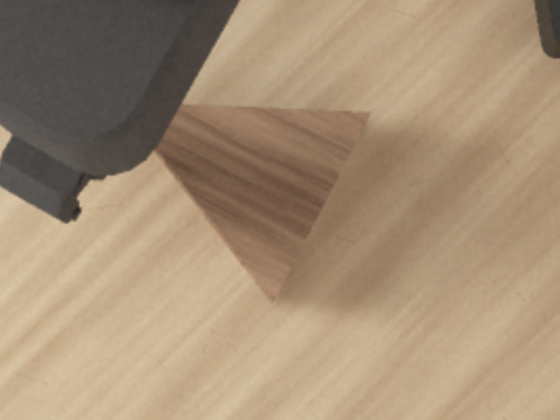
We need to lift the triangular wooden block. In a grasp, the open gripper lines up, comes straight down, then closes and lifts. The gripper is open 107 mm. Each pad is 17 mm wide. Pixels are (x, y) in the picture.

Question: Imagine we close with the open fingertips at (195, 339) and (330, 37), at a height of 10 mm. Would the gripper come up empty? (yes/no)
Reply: no
